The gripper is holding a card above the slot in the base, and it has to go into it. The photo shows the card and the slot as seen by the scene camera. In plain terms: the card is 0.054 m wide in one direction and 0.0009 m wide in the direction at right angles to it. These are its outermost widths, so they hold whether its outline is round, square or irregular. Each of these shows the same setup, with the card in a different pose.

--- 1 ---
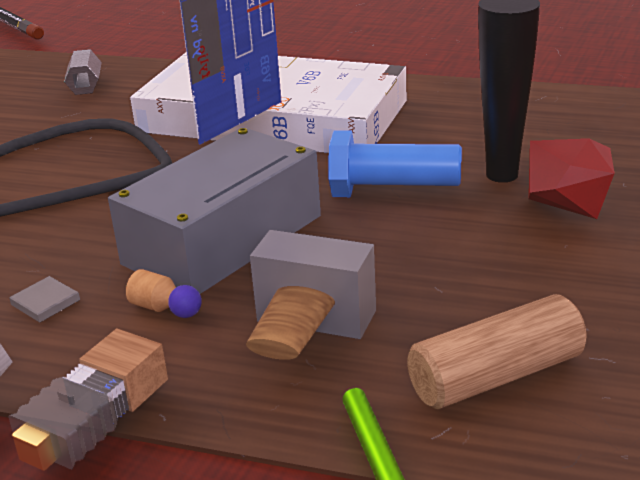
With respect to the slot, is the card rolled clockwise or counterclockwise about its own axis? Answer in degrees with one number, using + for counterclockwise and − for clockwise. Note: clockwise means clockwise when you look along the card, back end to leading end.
0
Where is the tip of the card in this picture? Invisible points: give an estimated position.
[241, 122]

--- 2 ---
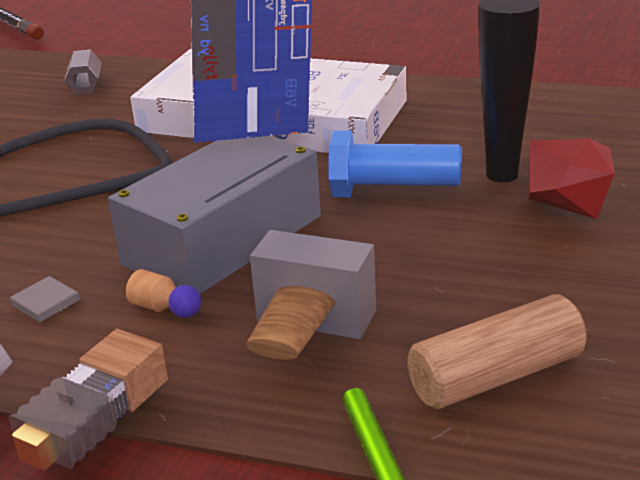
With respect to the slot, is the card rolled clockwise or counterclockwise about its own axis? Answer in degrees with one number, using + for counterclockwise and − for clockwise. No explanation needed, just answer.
-30
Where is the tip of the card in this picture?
[251, 137]

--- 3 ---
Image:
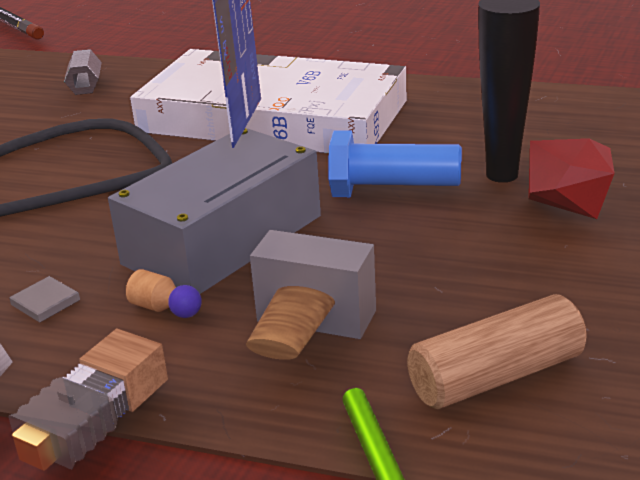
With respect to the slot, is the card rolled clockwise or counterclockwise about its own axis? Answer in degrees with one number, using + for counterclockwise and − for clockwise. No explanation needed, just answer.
30
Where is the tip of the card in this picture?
[247, 122]

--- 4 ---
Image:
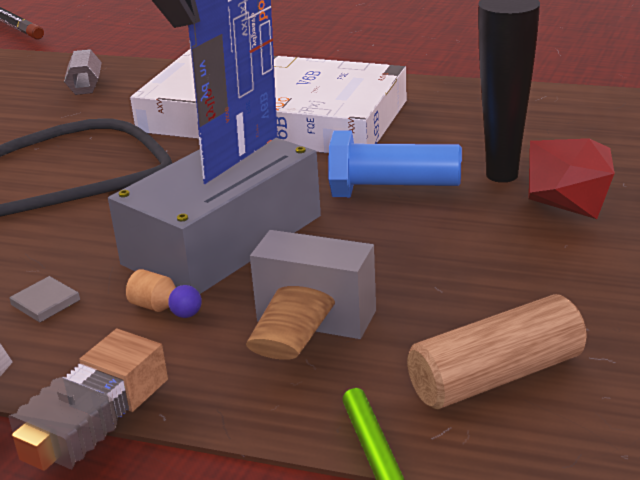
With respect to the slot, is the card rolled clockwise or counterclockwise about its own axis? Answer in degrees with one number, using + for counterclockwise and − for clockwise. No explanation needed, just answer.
5
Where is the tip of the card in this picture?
[242, 159]

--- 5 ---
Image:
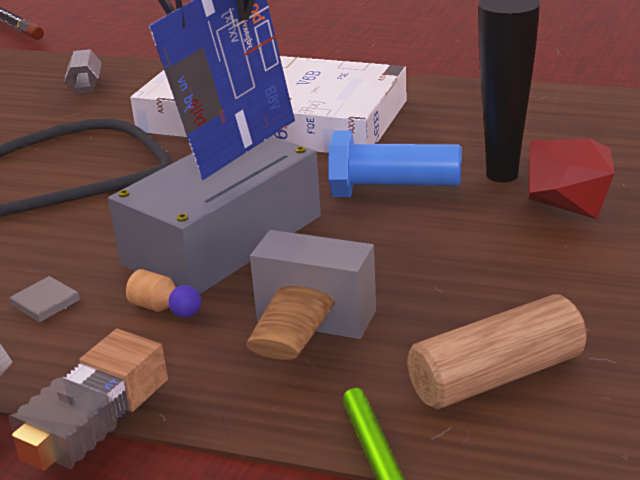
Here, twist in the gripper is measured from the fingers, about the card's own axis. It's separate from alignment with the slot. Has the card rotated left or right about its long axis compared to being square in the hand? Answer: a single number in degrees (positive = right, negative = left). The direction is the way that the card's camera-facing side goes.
28
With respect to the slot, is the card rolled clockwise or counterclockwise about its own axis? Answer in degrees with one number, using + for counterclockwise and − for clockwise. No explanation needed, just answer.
-13
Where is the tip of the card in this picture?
[249, 150]

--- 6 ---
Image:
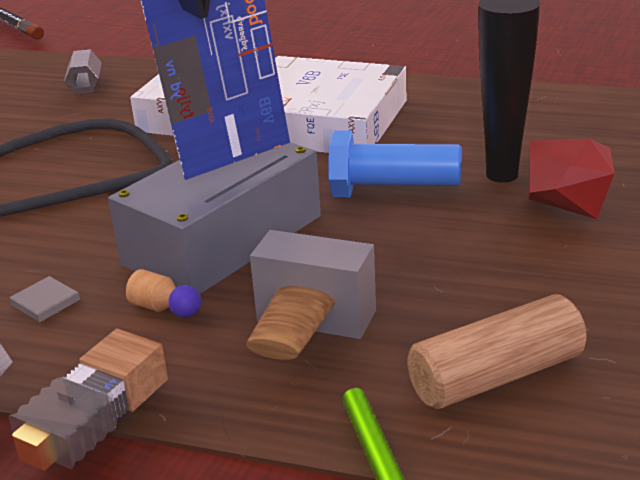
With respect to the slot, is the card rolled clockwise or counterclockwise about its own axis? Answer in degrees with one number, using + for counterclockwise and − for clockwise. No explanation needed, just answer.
-23
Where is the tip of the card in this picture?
[238, 160]

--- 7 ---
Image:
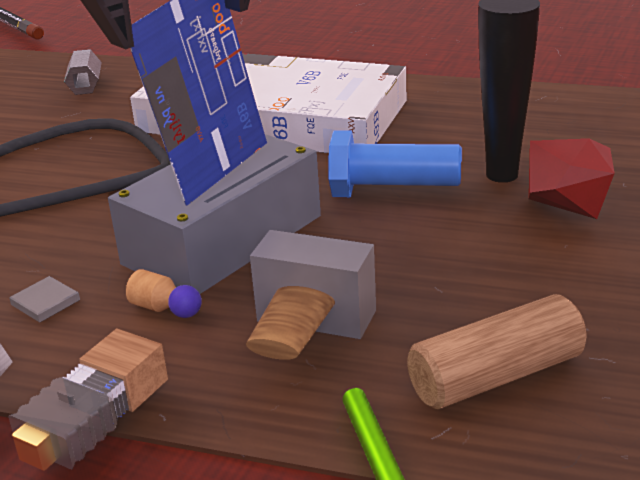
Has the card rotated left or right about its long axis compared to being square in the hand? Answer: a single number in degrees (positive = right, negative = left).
9
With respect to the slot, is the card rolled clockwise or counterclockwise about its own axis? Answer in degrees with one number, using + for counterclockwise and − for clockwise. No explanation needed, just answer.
-1
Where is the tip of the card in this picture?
[227, 173]
